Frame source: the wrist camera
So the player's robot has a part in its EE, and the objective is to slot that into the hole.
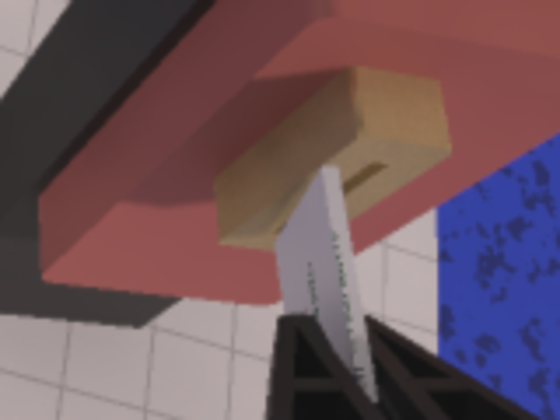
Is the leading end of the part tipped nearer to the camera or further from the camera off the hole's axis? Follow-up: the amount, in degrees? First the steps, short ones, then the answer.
Leading end at [303, 205]
10 mm back along its center line: [314, 272]
If it were straight, that would be at [312, 273]
The difference has a component of 0.4 px nearer to the camera
At about 2.62 px/mm, that's 0.4 / 2.62 = 0.2 mm
Its tail end leans asin(0.2 / 10) = 1° that way, so its leading end points further from the camera
Answer: 1° further
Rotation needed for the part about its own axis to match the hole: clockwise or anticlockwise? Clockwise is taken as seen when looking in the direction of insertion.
Clockwise
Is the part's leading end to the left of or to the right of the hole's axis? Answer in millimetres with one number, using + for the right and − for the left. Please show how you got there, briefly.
Leading end at [303, 205], hole at [326, 201]
Gap along the axis ≈ 1.3 mm
Pushed straight in, it lands at [302, 197]
Its miss has a component of 23.2 px to the left
Scale that way ≈ 7.55 px/mm
Offset = 23.2 / 7.55 = 3.1 mm
Answer: -3.1
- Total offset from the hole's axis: 3.9 mm
